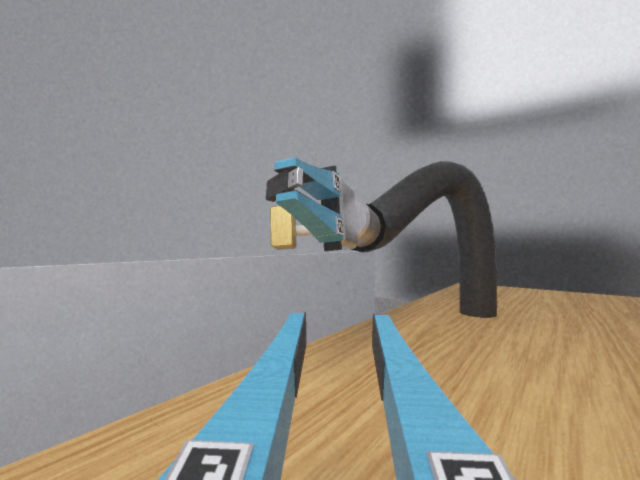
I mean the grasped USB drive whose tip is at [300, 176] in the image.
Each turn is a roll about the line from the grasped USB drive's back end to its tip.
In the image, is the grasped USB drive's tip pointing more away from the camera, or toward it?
toward
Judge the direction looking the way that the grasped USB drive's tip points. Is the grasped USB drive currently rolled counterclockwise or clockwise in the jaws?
counterclockwise
